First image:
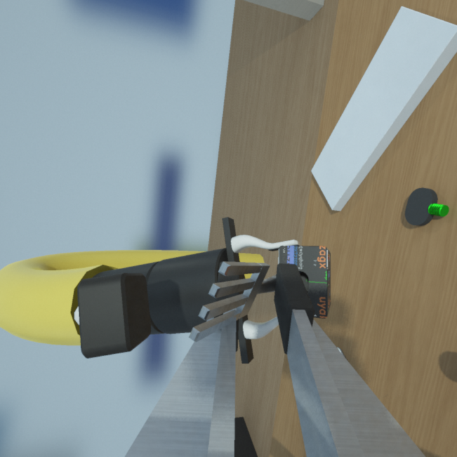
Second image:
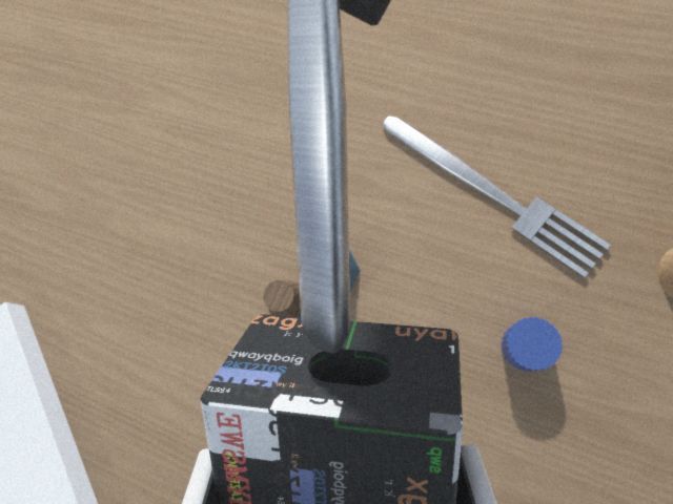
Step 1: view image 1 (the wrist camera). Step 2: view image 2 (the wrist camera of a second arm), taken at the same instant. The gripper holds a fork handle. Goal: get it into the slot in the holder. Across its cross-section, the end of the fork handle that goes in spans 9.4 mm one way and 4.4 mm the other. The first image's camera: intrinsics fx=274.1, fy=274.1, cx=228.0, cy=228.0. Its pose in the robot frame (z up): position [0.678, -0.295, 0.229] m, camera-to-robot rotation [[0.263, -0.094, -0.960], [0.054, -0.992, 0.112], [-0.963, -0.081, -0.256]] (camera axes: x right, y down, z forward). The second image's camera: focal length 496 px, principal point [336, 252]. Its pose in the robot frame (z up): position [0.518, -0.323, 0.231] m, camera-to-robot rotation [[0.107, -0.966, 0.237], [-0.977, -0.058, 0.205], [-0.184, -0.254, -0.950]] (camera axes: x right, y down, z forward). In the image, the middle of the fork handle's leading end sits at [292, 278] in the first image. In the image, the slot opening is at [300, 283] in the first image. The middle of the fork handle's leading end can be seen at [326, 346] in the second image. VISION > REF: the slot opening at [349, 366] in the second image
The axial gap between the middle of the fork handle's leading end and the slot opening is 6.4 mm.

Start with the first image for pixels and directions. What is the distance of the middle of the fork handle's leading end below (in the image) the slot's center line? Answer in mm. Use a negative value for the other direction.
-3.6
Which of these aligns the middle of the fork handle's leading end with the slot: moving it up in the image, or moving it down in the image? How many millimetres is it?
down, 3.6 mm
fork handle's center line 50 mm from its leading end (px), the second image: [314, 36]
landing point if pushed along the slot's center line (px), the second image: [327, 376]
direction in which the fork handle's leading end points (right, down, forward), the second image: [0.02, 0.92, 0.38]
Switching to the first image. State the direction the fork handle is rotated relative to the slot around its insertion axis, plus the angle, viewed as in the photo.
clockwise, 24°
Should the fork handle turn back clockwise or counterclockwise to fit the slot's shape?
counterclockwise
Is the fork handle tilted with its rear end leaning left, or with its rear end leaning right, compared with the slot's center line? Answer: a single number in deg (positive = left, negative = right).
-1
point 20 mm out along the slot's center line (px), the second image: [347, 268]
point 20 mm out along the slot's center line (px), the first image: [295, 285]
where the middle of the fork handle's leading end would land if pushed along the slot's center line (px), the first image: [294, 277]
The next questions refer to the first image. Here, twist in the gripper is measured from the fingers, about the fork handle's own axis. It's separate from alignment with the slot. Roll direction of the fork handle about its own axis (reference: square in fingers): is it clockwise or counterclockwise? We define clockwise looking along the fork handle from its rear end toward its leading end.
clockwise
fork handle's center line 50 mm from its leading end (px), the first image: [275, 282]
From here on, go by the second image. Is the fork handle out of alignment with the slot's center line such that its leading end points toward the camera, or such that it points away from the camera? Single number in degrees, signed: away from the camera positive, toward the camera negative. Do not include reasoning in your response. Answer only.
-1
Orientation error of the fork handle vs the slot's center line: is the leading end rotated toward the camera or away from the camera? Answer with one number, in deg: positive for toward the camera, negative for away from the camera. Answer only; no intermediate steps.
1
